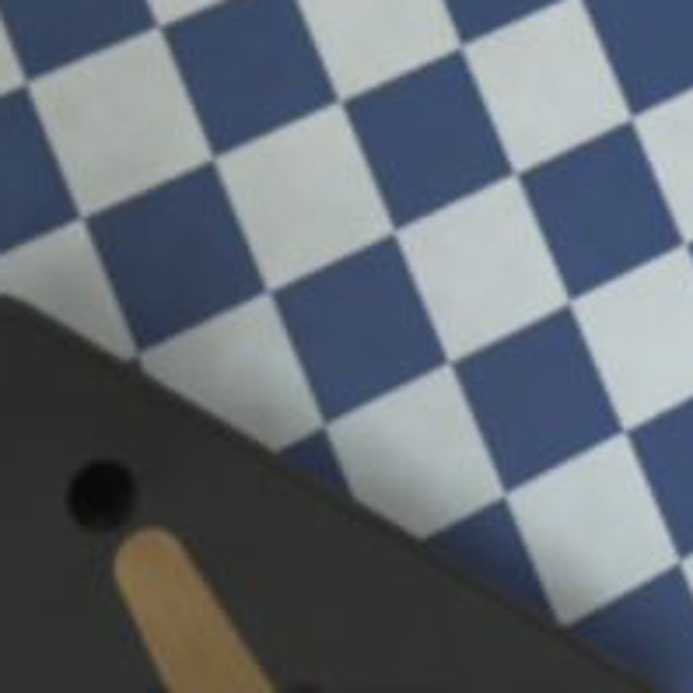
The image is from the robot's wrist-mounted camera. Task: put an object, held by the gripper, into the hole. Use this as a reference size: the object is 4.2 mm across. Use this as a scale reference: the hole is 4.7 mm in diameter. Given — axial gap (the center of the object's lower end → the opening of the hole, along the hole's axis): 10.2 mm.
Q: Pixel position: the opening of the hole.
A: (102, 496)
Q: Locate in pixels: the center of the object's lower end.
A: (150, 565)
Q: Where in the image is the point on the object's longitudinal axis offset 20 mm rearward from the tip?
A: (211, 676)
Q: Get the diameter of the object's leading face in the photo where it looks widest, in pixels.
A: 75 px
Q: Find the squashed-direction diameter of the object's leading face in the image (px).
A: 68 px
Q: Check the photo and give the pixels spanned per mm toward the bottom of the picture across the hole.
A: 15.9
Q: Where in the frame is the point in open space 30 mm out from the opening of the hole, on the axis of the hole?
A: (177, 637)
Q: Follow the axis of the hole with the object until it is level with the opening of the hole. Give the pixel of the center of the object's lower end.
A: (127, 523)
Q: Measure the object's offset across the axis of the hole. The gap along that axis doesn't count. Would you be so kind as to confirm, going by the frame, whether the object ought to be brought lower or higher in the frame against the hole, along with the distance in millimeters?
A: Higher, 1.8 mm
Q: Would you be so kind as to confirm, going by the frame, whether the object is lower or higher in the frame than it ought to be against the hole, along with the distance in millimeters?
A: Lower, 1.8 mm
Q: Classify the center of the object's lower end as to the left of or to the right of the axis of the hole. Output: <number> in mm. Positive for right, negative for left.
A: 1.6
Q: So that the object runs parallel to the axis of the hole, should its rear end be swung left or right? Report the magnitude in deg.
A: 0 deg
